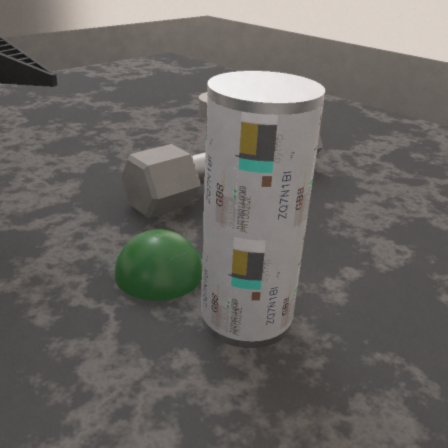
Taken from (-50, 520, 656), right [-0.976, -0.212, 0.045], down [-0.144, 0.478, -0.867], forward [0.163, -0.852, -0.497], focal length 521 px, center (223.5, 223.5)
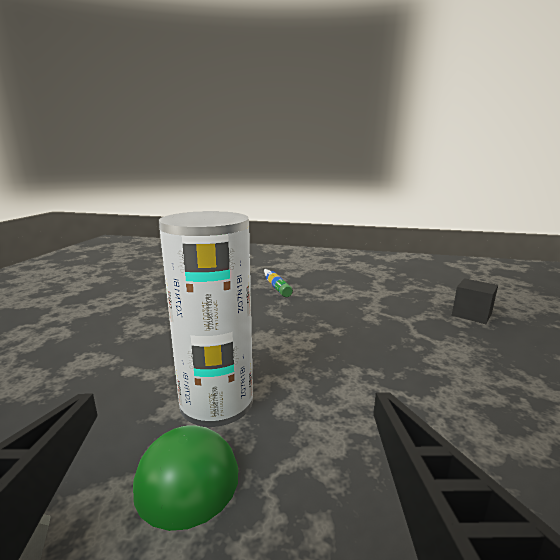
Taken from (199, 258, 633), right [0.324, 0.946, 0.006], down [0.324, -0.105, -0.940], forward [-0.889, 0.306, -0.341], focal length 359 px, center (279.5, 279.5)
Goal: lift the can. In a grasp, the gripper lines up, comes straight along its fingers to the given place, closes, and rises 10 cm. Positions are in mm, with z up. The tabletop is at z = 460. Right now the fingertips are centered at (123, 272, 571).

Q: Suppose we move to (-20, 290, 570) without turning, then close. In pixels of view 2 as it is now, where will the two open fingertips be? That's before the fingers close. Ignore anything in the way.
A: (157, 257) and (272, 257)

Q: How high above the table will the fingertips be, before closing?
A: 110 mm

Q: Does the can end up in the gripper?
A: Yes

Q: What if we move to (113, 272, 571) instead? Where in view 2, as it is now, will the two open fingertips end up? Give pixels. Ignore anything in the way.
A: (100, 382) and (355, 381)

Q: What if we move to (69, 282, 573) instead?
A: (142, 310) and (322, 310)

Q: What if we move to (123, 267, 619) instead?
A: (28, 222) and (374, 223)
